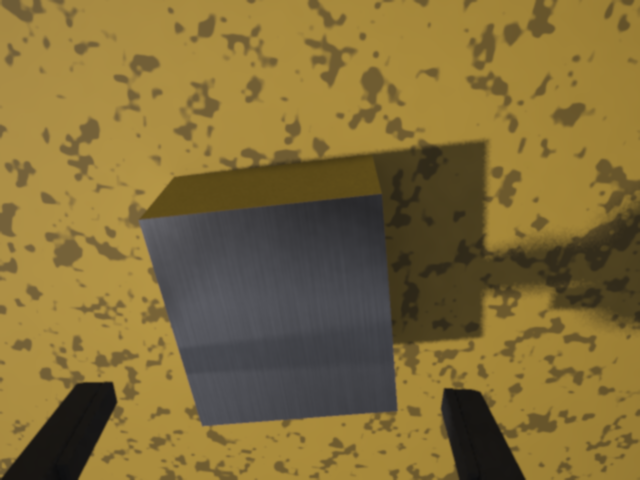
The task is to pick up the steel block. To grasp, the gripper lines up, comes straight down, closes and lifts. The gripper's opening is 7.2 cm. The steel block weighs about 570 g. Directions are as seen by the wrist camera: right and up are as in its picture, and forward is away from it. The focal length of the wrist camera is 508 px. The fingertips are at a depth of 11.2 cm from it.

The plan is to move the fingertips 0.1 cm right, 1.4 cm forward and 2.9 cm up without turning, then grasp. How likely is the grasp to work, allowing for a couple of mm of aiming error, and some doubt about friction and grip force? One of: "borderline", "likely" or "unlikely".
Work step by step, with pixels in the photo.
Open fingertips: (142, 259) and (433, 264)
Their height above the table: 0.9 cm
Way in: clear.
The fingers overlap it by 1.7 cm from their tips.
Width at the pads: 4.9 cm
Once gripped, the pads press on it about 5° from head-on.
Weight: about 570 g
Center of mass: (285, 293), 0.7 cm horizontally from the middle of where it's gripped
The pads can hold that.
Answer: likely

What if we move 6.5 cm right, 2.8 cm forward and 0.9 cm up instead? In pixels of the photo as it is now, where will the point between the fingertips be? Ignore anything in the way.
(522, 329)

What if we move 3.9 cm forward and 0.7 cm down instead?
(289, 377)
